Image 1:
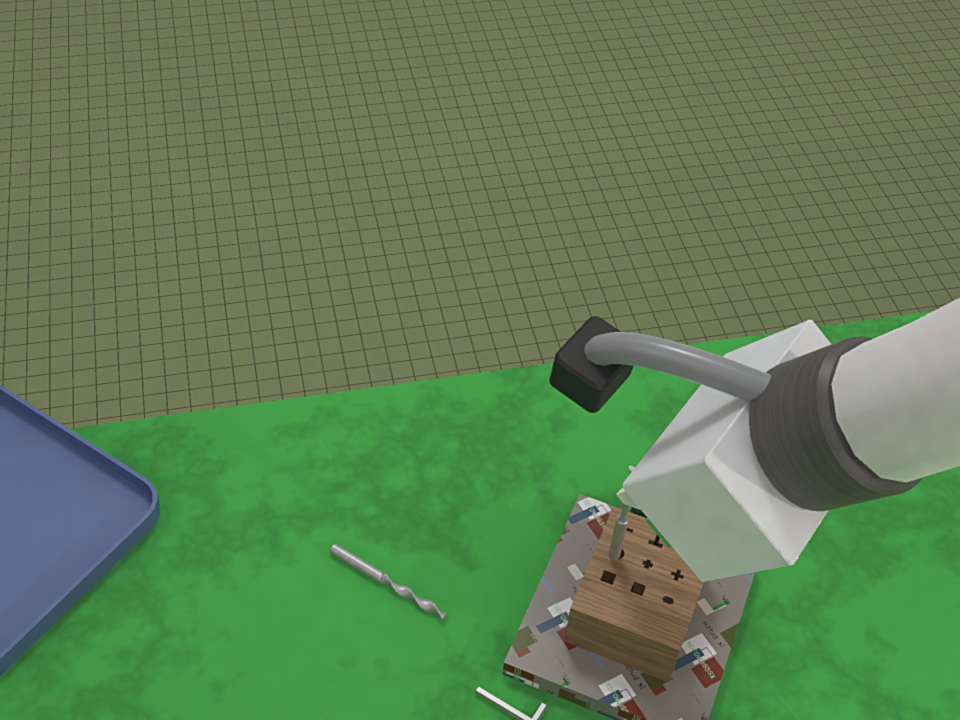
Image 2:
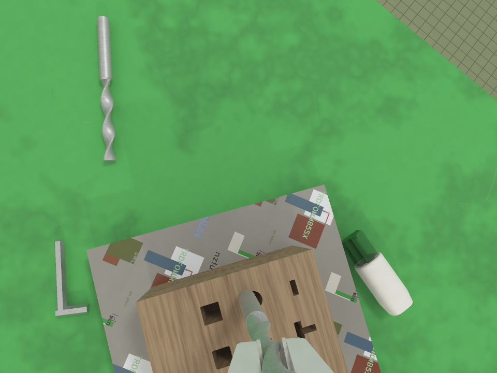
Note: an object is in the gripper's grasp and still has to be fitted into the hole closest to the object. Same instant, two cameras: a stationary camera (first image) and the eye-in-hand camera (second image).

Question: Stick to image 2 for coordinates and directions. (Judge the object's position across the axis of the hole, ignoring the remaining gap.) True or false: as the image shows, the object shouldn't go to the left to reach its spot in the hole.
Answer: True
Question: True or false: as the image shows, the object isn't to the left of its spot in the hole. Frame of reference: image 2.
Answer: False
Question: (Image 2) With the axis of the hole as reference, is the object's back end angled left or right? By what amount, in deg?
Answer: 1° left
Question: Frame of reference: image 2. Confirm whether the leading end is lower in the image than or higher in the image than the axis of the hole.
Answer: Higher
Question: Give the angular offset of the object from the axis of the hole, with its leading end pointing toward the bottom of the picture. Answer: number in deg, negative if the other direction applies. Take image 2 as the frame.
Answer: 0
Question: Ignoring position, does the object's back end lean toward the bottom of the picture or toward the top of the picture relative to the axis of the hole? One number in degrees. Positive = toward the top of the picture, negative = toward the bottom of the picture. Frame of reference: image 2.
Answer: 0
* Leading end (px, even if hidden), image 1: x=614, y=554
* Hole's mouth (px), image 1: x=618, y=553
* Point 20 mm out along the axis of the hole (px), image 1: x=623, y=532
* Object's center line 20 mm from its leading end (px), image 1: x=618, y=534
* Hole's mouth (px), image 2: x=253, y=300
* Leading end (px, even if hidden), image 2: x=246, y=297
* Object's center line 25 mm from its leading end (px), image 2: x=253, y=314
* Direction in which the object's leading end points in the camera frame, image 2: [-0.09, 0.12, 0.99]
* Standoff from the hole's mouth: 0 mm
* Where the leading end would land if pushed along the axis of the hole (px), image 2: x=246, y=297
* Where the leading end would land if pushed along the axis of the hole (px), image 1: x=614, y=555
